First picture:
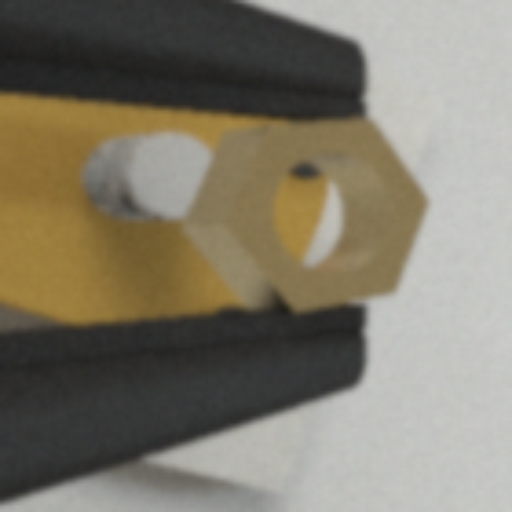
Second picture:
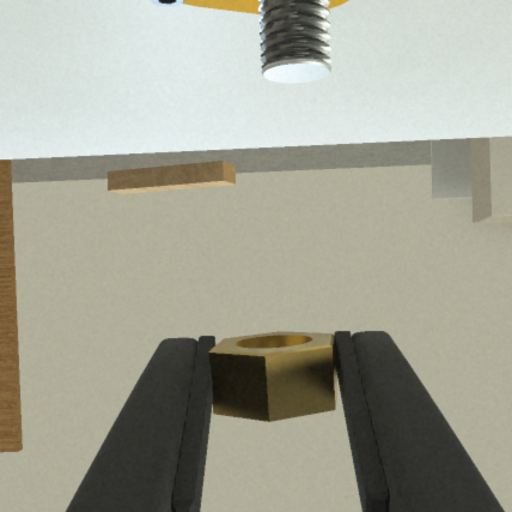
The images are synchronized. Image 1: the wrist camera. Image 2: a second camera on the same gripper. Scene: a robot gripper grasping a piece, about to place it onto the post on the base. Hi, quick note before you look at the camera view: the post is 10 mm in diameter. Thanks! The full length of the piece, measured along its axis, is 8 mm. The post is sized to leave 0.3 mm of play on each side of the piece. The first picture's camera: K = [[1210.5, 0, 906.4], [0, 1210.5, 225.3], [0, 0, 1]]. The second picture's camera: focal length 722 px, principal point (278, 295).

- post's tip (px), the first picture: (175, 175)
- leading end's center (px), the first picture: (287, 215)
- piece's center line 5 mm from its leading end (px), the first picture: (314, 213)
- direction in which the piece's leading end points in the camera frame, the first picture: [-0.80, 0.02, 0.60]
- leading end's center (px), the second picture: (273, 341)
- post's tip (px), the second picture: (296, 73)
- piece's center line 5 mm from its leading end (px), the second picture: (276, 377)
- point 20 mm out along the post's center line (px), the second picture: (301, 220)
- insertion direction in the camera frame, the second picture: [-0.03, -1.00, -0.02]
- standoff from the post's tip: 36.3 mm
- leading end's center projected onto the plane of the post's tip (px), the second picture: (264, 70)
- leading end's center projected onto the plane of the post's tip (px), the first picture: (153, 214)

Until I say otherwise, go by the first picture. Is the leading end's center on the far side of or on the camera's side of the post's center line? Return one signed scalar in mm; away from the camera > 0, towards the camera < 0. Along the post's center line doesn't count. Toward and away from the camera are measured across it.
-2.4

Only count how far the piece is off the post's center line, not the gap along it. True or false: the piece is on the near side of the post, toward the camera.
True

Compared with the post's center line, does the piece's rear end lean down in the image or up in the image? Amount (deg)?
up, 1°

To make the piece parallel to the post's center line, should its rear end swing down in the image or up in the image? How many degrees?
down, 1°

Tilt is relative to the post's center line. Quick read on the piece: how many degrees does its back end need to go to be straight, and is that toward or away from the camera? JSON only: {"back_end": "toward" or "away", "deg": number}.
{"back_end": "toward", "deg": 5}

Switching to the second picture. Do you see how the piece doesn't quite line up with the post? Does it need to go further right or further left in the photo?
It needs to go further right.

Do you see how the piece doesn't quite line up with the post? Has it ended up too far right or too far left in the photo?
It's ended up too far left.
